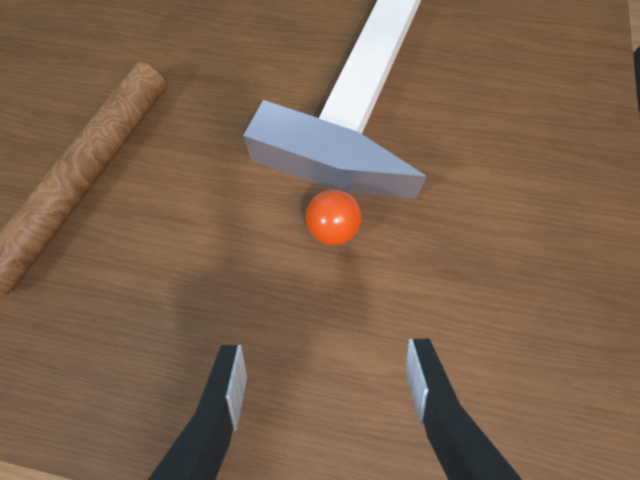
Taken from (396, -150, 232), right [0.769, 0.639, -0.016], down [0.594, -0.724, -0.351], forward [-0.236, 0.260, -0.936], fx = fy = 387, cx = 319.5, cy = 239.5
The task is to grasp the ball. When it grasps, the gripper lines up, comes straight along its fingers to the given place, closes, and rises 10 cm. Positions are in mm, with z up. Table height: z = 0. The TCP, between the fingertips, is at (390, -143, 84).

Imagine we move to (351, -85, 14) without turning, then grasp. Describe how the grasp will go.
It slips out as the fingers close.
